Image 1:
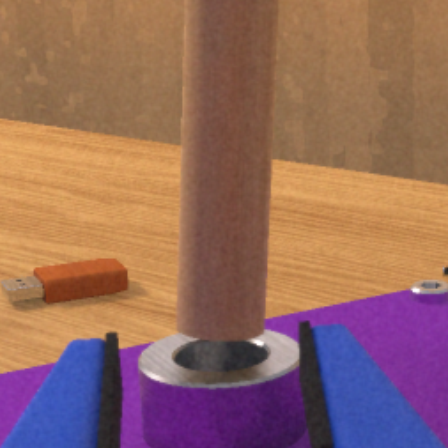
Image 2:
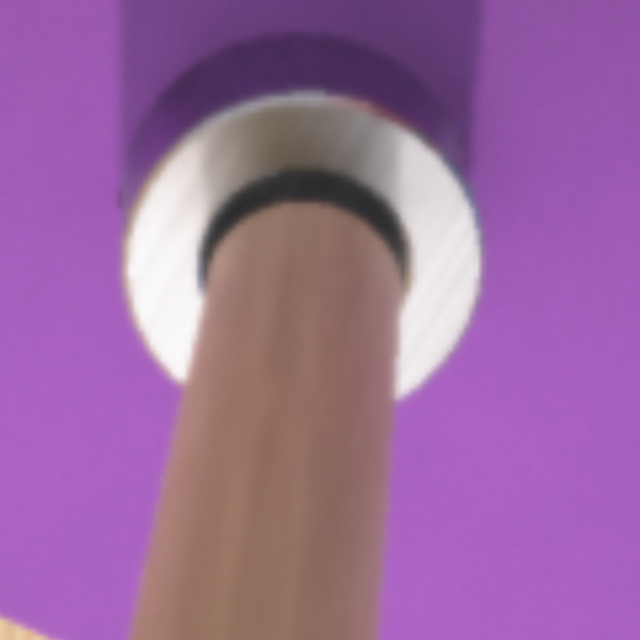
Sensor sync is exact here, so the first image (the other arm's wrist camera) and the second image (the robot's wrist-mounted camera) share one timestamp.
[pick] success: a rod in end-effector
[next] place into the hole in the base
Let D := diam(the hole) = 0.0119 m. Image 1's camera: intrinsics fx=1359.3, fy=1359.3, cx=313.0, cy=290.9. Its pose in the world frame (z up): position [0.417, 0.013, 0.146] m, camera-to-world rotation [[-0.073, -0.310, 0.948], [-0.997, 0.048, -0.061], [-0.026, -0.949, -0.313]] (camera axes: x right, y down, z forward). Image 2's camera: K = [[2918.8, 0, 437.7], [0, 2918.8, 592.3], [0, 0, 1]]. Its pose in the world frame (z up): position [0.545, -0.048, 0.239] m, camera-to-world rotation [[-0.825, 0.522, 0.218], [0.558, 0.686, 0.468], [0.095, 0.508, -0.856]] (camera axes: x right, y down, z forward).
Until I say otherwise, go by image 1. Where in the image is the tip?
(220, 329)
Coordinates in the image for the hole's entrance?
(221, 353)
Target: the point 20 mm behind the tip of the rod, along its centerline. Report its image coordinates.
(226, 172)
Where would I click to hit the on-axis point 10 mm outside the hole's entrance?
(217, 278)
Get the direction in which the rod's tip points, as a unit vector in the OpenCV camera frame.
[-0.05, 0.97, 0.23]
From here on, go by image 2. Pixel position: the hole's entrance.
(305, 268)
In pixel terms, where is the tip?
(304, 294)
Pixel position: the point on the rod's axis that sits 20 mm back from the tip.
(282, 450)
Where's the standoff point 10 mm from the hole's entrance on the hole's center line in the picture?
(315, 344)
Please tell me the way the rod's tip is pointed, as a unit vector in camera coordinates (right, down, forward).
[0.02, -0.49, 0.87]
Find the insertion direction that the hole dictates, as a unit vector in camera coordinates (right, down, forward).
[-0.09, -0.51, 0.86]
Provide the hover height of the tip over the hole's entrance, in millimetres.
3.2
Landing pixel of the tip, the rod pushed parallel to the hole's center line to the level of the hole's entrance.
(301, 271)
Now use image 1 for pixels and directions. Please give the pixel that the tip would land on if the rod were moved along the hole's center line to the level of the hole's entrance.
(221, 352)
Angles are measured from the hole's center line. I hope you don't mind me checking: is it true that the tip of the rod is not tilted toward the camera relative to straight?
No
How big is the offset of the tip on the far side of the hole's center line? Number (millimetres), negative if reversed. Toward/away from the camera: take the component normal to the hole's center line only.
0.3
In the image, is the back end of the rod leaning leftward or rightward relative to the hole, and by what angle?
Rightward, 5°
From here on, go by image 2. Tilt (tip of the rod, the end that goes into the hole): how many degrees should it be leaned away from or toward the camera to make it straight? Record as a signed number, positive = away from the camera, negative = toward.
-2°
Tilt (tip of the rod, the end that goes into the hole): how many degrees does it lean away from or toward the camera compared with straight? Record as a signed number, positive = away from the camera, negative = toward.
2°
